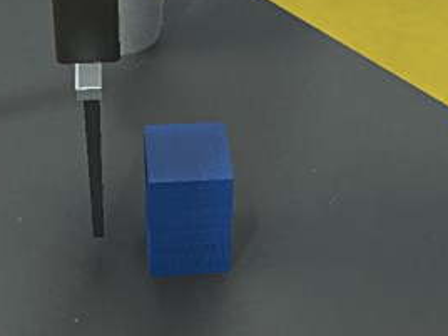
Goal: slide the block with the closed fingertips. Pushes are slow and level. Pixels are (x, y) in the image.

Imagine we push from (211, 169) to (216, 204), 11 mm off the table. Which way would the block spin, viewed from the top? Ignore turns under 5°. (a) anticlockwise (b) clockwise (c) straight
b
